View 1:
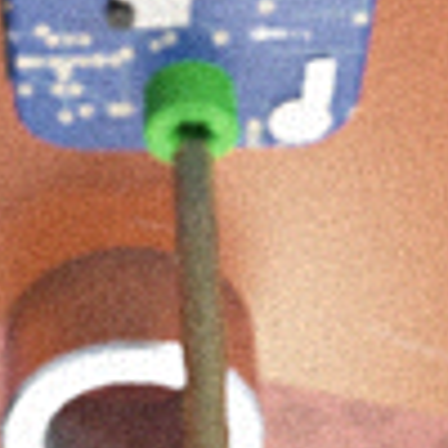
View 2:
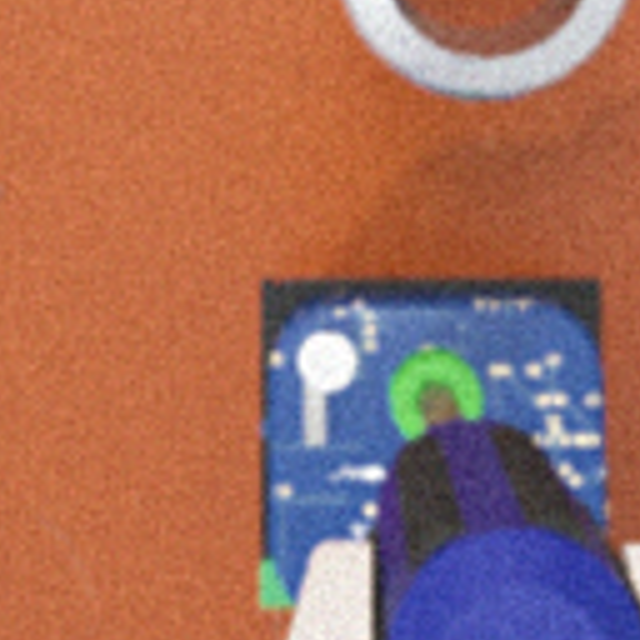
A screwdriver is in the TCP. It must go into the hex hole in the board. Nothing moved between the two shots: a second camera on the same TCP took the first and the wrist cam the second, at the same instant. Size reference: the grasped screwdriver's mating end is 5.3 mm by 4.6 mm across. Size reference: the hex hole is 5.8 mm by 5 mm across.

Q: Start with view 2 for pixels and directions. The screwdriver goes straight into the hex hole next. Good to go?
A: Yes. It's lined up and straight, so push it straight in.
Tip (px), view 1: (192, 150)
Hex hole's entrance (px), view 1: (191, 136)
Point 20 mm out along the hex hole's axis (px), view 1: (198, 265)
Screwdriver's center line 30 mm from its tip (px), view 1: (203, 353)
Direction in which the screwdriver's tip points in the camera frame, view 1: [0.01, -0.78, 0.63]
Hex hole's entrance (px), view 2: (437, 401)
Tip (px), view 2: (438, 404)
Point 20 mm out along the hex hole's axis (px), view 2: (445, 429)
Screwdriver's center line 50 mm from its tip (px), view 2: (463, 486)
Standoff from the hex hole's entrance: 2 mm
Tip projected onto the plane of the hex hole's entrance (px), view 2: (437, 401)
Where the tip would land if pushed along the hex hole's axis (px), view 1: (191, 136)
